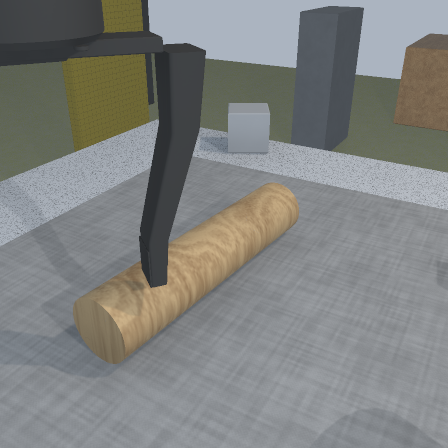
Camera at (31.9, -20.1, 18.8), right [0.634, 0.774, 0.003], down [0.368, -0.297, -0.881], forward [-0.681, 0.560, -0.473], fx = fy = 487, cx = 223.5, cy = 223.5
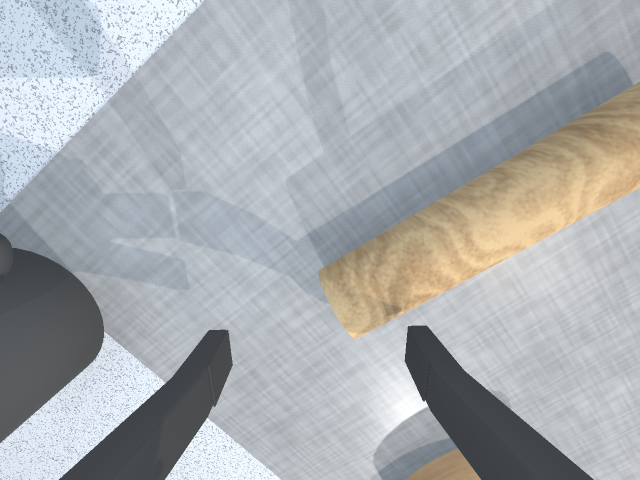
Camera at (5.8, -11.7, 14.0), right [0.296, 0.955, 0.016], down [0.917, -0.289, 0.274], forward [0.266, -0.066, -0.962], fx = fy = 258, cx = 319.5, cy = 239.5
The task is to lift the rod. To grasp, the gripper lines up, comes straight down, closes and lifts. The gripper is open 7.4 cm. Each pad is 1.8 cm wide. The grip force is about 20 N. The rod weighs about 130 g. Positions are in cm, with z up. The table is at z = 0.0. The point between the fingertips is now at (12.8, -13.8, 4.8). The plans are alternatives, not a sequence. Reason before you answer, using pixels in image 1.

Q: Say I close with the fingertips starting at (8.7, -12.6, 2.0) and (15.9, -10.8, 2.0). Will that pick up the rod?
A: Open fingertips: (67, 294) and (163, 348)
Their height above the table: 2.0 cm
Way in: clear.
The fingers overlap it by 2.0 cm from their tips.
Width at the pads: 3.8 cm
Once gripped, the pads press on it about 5° from head-on.
Weight: about 130 g
Center of mass: (205, 256), 8.0 cm horizontally from the middle of where it's gripped
The pads can hold that.
Answer: Yes.

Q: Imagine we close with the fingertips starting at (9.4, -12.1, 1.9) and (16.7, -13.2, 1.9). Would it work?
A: Open fingertips: (80, 296) and (126, 382)
Their height above the table: 1.9 cm
Way in: clear.
The fingers overlap it by 2.0 cm from their tips.
They meet a corner or a slope.
That's too steep for friction to hold.
Answer: No.

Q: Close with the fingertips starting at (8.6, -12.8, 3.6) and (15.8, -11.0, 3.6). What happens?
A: Open fingertips: (58, 270) and (155, 322)
Their height above the table: 3.6 cm
Way in: clear.
The fingers overlap it by 0.3 cm from their tips.
They meet a corner or a slope.
That's too steep for friction to hold.
Answer: It slips out of the fingers as they lift.

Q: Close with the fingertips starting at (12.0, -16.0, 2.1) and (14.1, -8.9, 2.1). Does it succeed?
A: Open fingertips: (28, 349) and (173, 312)
Their height above the table: 2.1 cm
Way in: a finger hits the rod at (168, 289).
Answer: No.

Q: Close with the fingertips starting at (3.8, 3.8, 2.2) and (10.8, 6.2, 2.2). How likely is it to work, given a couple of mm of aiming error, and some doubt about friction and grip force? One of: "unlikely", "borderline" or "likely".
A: Open fingertips: (231, 189) and (314, 211)
Their height above the table: 2.2 cm
Way in: clear.
The fingers overlap it by 1.8 cm from their tips.
Width at the pads: 3.8 cm
Once gripped, the pads press on it about 5° from head-on.
Weight: about 130 g
Center of mass: (205, 256), 9.0 cm horizontally from the middle of where it's gripped
The pads can hold that.
Answer: likely
